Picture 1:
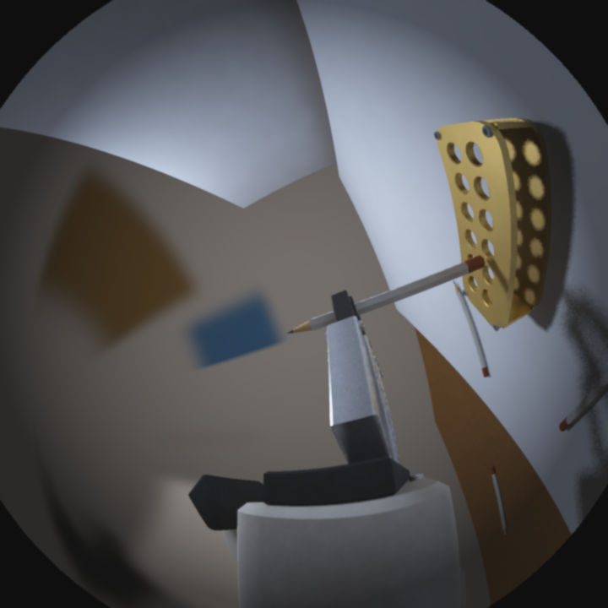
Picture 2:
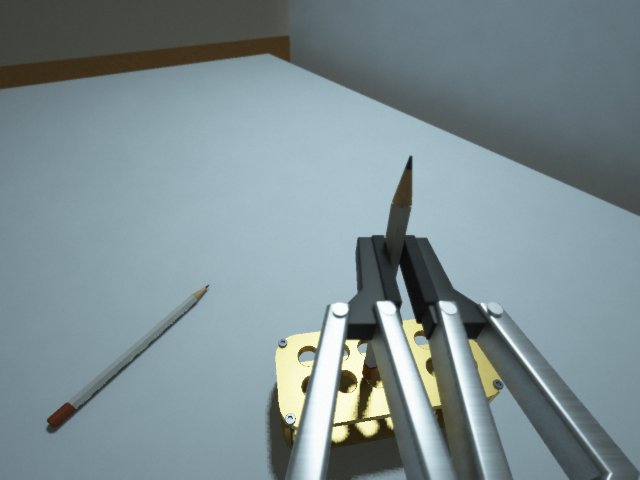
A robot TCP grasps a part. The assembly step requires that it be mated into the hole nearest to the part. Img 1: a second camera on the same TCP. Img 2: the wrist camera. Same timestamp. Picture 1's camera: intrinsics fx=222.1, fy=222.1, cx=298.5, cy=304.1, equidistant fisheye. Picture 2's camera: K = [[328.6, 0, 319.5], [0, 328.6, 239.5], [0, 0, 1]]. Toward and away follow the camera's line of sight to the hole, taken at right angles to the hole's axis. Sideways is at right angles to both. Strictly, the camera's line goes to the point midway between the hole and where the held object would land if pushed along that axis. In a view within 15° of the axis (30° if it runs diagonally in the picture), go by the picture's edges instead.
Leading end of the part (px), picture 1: (482, 260)
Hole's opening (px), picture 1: (487, 250)
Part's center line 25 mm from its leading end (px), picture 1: (451, 273)
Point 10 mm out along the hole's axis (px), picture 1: (476, 254)
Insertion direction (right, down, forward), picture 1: [0.89, -0.36, -0.27]
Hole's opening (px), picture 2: (377, 376)
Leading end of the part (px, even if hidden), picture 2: (368, 374)
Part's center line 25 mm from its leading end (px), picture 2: (373, 349)
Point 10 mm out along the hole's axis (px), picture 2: (379, 368)
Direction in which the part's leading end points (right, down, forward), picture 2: [-0.01, 0.78, 0.63]
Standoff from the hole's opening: 5.4 mm
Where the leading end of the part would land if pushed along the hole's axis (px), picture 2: (367, 378)
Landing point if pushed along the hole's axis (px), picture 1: (488, 258)

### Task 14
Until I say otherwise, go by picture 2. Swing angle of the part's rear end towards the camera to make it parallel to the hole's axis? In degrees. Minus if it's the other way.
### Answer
2

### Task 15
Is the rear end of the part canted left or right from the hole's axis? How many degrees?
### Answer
3° left

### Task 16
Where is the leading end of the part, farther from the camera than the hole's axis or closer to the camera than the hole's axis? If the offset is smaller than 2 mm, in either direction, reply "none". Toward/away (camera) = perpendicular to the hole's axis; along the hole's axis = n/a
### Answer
Closer

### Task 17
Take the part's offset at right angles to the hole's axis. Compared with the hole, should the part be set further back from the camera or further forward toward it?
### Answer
Further back
